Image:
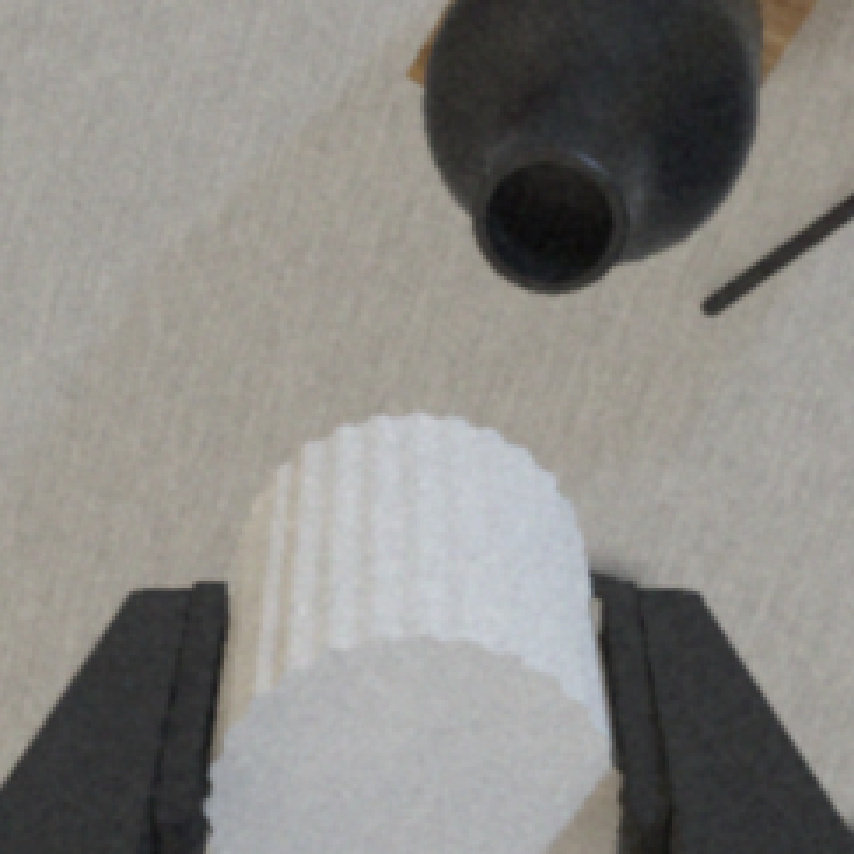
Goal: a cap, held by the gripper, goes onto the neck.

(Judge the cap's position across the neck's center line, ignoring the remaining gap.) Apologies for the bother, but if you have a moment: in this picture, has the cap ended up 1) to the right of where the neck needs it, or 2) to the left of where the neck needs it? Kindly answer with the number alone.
2
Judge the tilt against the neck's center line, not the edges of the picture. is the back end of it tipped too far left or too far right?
right
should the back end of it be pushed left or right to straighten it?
left
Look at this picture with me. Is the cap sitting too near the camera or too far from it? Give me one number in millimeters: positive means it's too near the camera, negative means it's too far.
+4.6 mm
